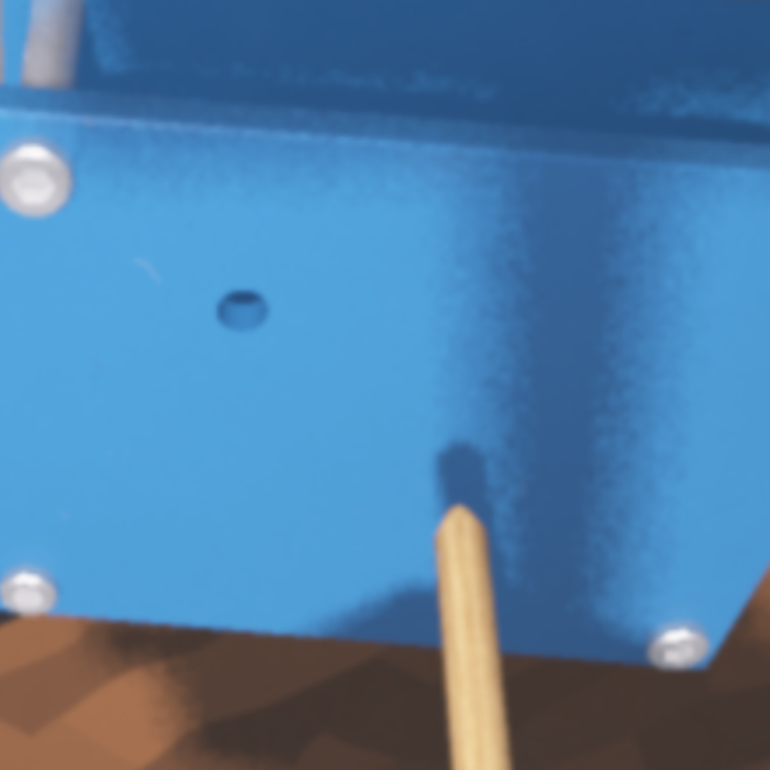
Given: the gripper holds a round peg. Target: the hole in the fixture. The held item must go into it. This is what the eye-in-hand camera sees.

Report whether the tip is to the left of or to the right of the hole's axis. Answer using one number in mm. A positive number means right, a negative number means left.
19.8

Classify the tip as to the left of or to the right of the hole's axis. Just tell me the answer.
Right

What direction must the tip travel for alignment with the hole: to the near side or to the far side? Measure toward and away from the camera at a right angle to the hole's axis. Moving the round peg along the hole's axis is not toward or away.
Near side

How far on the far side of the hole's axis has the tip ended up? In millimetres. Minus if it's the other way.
6.0
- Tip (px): (457, 513)
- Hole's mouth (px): (242, 311)
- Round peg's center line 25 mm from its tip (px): (479, 741)
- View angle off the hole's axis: 41°
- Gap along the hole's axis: 21.5 mm
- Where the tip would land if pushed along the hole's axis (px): (450, 346)
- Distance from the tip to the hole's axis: 20.7 mm
